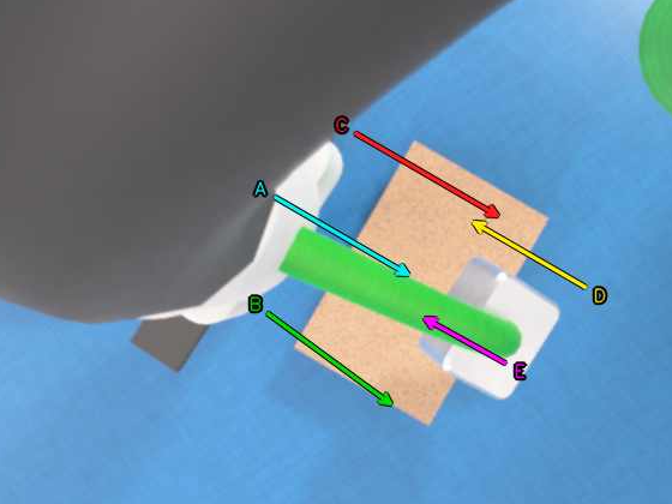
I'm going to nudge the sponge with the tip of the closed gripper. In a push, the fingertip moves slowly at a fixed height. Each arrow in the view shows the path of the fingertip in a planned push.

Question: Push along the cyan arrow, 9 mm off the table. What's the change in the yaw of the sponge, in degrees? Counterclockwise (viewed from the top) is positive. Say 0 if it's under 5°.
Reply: 0
